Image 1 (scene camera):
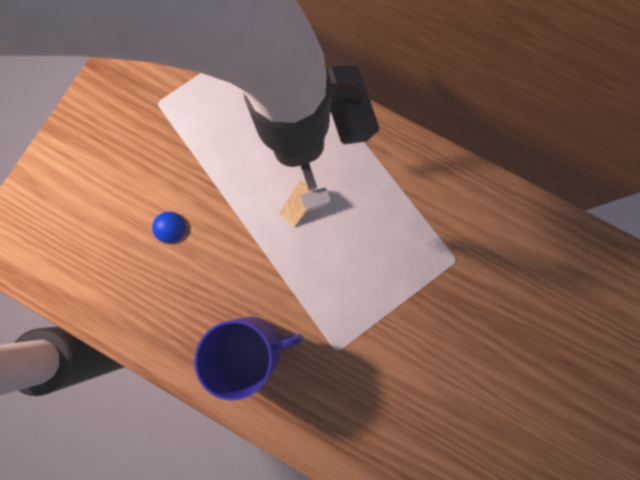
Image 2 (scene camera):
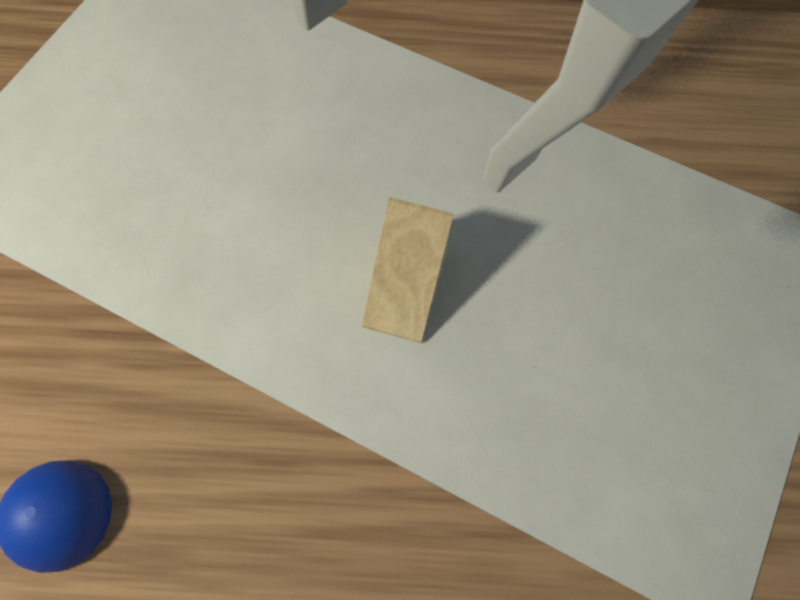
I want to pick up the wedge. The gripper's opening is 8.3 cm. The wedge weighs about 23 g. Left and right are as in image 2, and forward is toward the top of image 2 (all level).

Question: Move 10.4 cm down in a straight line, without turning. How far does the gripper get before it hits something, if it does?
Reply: All the way
